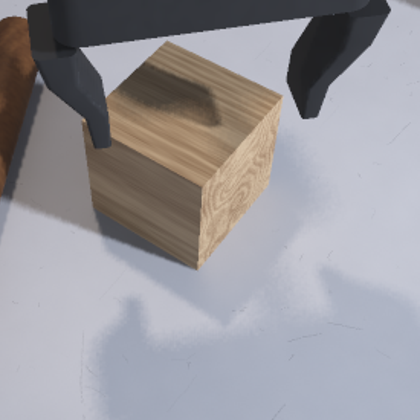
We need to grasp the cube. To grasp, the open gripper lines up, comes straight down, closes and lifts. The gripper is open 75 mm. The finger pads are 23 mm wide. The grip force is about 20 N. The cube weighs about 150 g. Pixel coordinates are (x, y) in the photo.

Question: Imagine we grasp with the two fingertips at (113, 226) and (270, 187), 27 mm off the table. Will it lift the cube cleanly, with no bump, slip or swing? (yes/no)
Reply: no
